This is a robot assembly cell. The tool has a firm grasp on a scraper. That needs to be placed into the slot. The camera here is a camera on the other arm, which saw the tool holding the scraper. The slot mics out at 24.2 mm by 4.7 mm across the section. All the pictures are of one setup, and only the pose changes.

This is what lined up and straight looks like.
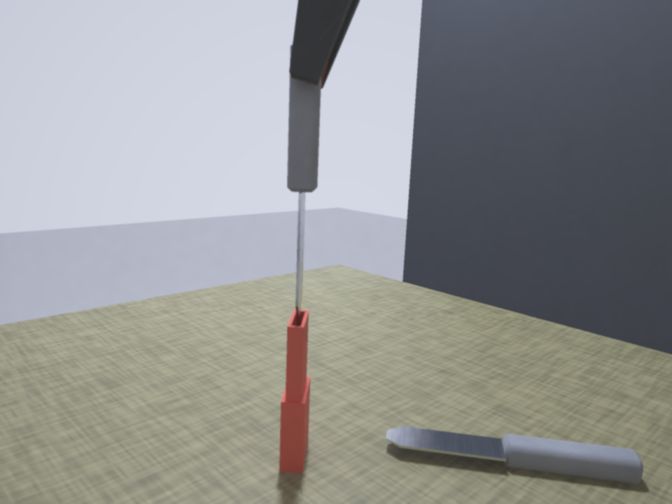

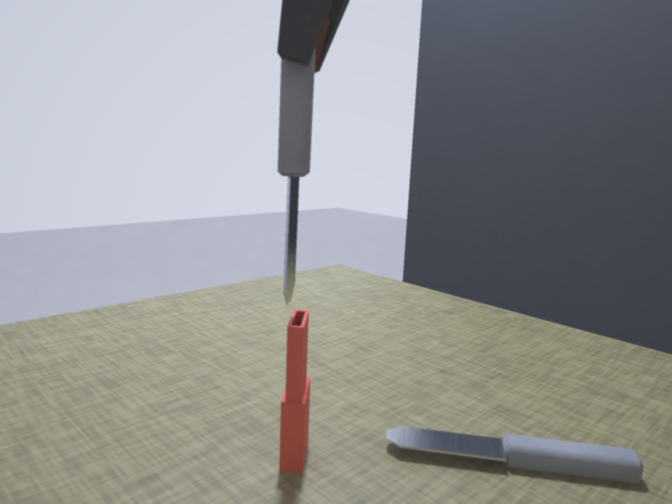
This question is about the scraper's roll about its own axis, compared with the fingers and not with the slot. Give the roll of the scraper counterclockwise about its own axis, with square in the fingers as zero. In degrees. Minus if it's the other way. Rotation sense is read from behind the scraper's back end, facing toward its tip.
0
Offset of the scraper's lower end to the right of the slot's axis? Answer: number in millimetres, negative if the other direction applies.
-5
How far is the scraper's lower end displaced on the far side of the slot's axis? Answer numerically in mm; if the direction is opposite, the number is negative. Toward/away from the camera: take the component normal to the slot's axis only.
-2
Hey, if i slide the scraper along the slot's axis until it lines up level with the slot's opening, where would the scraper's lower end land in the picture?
[288, 318]
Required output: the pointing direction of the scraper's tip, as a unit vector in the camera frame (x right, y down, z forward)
[-0.06, 0.97, 0.22]
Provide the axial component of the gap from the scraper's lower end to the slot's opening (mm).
9 mm

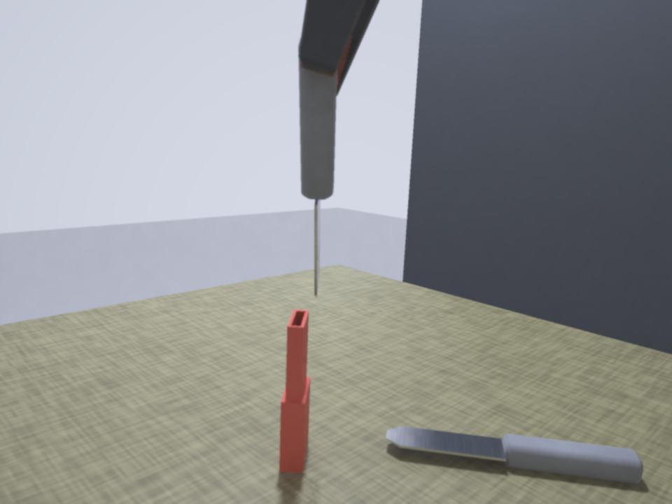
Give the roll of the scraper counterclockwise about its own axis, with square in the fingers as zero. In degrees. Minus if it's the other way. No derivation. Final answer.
0
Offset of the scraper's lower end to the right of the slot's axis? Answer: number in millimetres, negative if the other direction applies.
9
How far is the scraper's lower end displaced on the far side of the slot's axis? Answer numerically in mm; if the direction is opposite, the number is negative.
10
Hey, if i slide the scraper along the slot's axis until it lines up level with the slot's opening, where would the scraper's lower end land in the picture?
[316, 312]
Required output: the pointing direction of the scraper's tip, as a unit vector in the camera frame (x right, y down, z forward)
[-0.03, 0.76, 0.65]
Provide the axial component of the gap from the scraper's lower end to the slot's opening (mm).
11 mm
